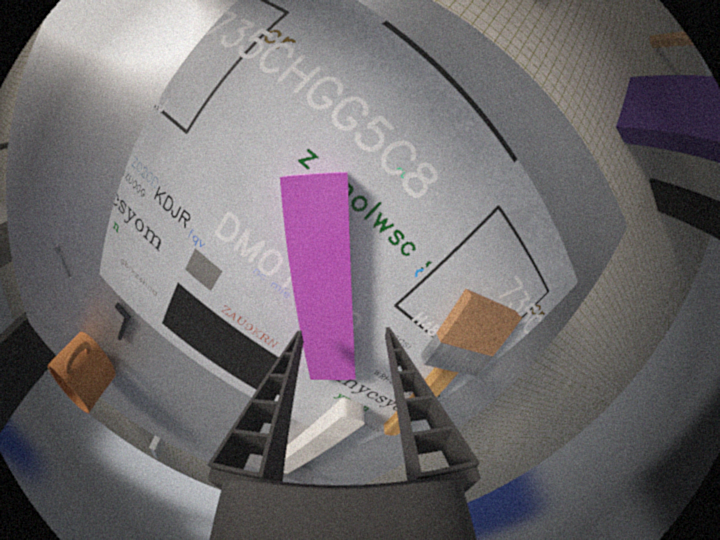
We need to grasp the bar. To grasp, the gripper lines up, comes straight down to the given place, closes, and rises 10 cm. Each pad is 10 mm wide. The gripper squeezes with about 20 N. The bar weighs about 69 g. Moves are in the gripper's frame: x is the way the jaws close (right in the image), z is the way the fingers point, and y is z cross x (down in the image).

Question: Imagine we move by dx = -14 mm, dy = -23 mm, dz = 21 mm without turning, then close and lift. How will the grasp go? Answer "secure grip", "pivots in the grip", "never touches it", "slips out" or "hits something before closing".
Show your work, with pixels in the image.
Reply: Open fingertips: (282, 290) and (361, 287)
Their height above the table: 7 mm
Way in: clear.
The fingers overlap it by 5 mm from their tips.
Width at the pads: 38 mm
Once gripped, the pads press on it head-on.
Weight: about 69 g
Center of mass: (323, 295), 6 mm horizontally from the middle of where it's gripped
The pads can hold that.
Answer: secure grip
